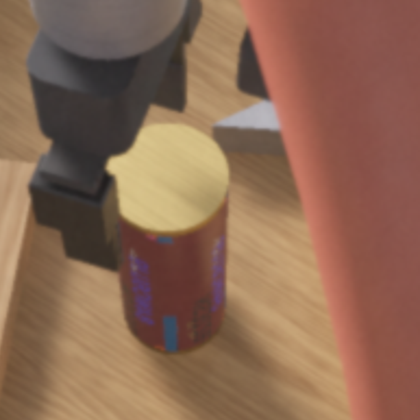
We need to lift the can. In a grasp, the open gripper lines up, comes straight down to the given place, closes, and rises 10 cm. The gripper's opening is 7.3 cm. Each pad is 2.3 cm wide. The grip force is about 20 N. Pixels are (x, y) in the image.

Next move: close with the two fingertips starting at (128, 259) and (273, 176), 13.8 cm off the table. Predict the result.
The fingers miss it, and close on air.
